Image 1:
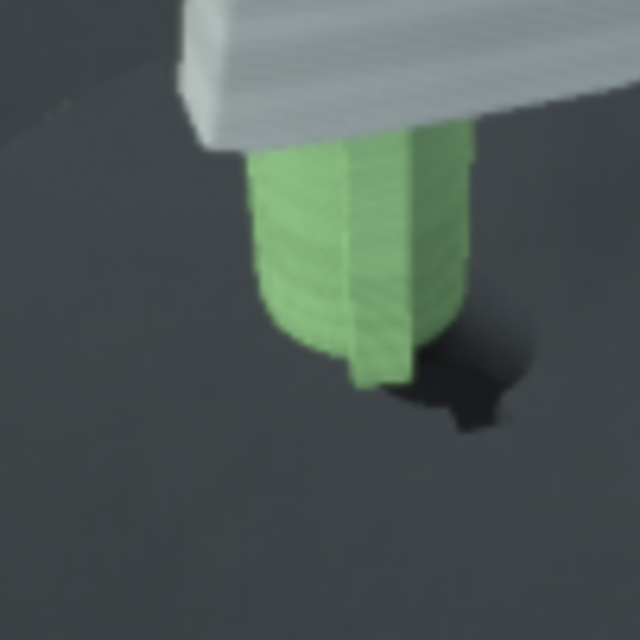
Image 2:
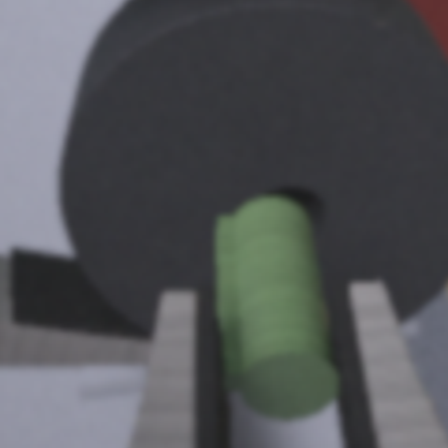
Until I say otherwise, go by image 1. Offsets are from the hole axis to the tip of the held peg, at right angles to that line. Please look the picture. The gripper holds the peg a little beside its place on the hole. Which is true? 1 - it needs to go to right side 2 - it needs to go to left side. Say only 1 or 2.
1
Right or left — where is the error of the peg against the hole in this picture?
Left
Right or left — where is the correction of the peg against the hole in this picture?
Right
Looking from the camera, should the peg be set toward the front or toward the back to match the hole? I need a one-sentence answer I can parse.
It should be set toward the back.
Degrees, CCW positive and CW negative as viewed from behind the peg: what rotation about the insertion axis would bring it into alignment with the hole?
9°
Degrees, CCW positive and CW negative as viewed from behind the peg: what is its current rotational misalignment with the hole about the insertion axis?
-9°
